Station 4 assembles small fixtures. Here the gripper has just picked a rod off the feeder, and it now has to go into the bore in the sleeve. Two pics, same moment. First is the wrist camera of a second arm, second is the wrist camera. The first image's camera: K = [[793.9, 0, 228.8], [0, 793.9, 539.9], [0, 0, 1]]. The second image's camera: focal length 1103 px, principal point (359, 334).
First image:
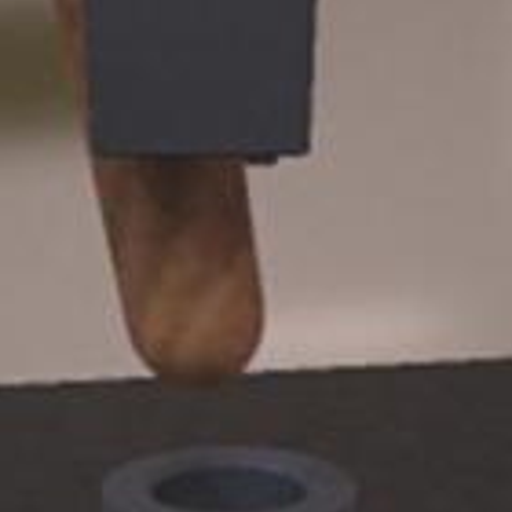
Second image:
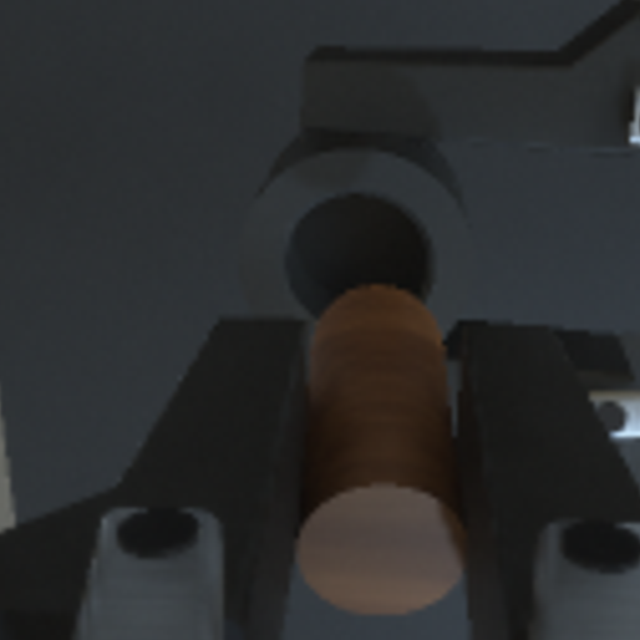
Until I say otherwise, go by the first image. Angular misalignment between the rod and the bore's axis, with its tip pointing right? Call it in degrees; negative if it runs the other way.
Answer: 9.6
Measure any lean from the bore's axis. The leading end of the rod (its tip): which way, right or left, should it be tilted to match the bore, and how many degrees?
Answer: Left, 9.6°
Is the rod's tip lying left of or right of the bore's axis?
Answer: left
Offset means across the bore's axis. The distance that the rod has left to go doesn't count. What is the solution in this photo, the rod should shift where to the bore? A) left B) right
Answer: B
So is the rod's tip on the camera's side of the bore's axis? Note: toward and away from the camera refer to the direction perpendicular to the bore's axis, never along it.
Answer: yes
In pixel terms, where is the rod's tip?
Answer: (208, 384)
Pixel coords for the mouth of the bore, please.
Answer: (229, 483)
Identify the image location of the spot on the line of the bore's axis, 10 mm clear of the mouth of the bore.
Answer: (229, 396)
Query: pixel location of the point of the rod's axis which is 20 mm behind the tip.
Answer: (169, 176)
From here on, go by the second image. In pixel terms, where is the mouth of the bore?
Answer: (355, 266)
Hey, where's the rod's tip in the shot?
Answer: (376, 318)
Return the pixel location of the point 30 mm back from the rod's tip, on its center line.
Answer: (380, 487)
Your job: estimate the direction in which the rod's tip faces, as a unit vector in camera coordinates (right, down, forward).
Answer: [0.00, -0.51, 0.86]
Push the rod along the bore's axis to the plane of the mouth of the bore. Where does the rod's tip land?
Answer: (377, 285)
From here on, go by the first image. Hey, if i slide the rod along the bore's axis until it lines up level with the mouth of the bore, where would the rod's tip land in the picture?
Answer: (209, 491)
